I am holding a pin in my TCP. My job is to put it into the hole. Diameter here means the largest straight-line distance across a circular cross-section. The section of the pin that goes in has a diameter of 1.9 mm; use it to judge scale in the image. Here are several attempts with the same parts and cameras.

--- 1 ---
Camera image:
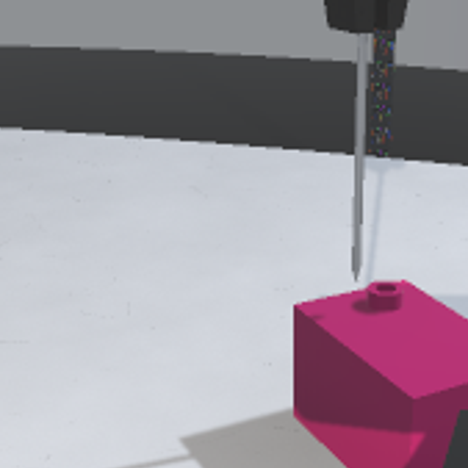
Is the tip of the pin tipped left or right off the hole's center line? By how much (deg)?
0.1 degrees right
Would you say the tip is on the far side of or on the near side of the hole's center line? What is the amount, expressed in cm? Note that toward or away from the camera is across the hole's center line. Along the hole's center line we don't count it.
0.4 cm to the near side
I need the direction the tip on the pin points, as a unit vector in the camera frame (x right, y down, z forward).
[-0.02, 0.92, 0.40]

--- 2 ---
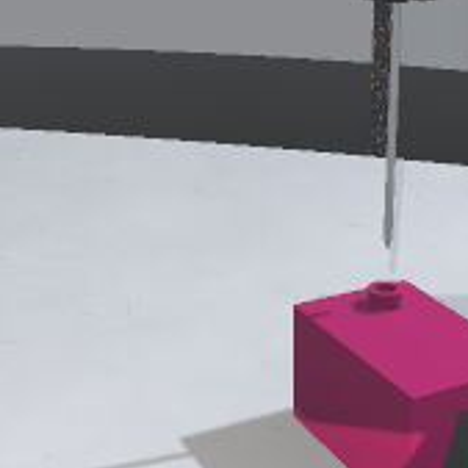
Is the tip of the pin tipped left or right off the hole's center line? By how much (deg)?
0.0 degrees
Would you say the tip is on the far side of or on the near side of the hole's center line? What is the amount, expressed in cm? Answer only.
0.0 cm
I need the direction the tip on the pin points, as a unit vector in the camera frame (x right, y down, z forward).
[-0.03, 0.92, 0.40]

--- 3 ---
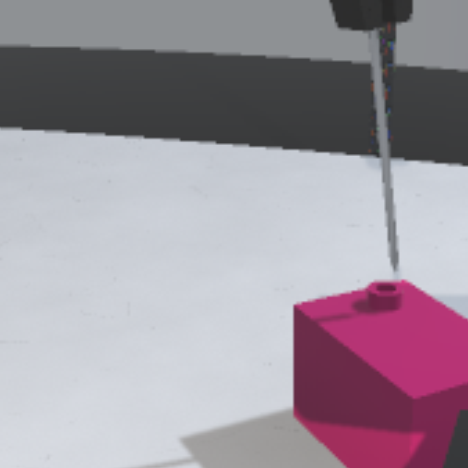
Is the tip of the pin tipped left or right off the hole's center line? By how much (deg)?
7.1 degrees right
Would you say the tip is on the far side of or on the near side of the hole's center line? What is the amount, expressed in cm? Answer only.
0.2 cm to the near side
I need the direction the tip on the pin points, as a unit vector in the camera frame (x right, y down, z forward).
[0.10, 0.90, 0.42]

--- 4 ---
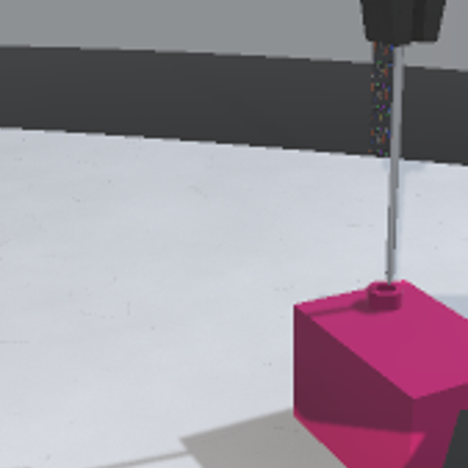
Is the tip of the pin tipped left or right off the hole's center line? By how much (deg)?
0.0 degrees
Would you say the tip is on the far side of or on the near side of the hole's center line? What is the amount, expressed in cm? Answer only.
0.1 cm to the far side
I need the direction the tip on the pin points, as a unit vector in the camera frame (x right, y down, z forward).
[-0.03, 0.92, 0.40]

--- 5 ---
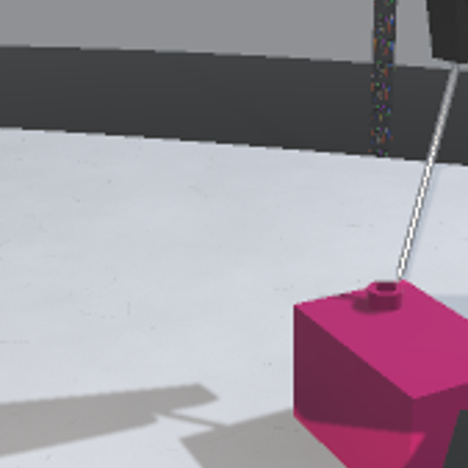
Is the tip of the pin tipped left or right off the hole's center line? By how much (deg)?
12.5 degrees left
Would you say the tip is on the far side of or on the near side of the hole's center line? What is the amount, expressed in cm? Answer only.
0.2 cm to the far side
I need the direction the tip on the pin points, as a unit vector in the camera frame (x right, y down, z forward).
[-0.27, 0.96, -0.11]

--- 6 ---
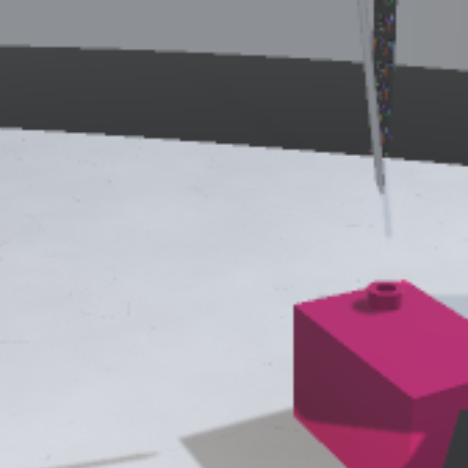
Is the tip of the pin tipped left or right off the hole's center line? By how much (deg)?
7.4 degrees right
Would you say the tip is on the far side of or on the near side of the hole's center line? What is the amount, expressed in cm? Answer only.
0.2 cm to the far side
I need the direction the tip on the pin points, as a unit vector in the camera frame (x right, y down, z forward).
[0.10, 0.91, 0.40]

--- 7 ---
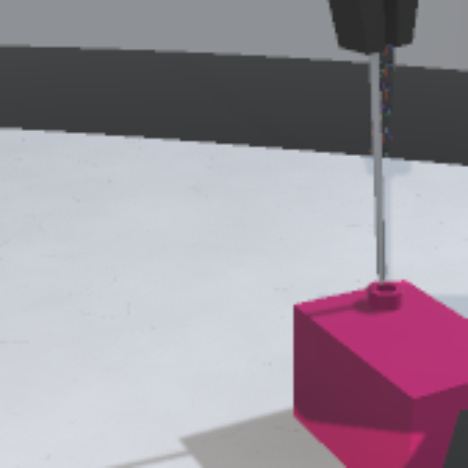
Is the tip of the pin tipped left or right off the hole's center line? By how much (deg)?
3.7 degrees right
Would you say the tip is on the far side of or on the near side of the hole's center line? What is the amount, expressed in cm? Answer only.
0.1 cm to the far side
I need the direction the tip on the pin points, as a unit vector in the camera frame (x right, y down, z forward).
[0.04, 0.88, 0.47]
